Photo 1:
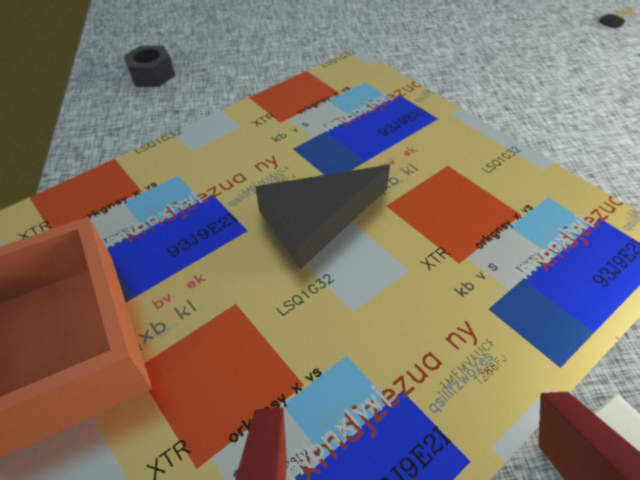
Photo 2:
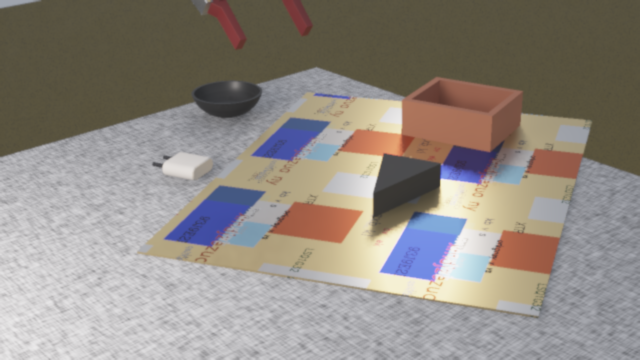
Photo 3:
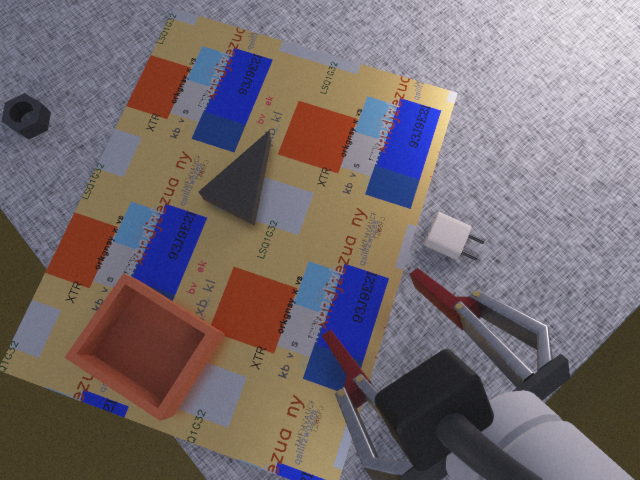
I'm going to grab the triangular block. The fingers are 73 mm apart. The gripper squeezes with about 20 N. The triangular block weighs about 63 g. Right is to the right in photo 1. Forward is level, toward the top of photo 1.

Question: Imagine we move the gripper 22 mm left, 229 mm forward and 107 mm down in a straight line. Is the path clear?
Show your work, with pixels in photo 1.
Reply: Path of the gripper's tip: (413, 428) to (328, 167)
Height above the table: 115 mm to 9 mm
After 200 mm, a finger hits the triangular block at (280, 207).
Answer: No.
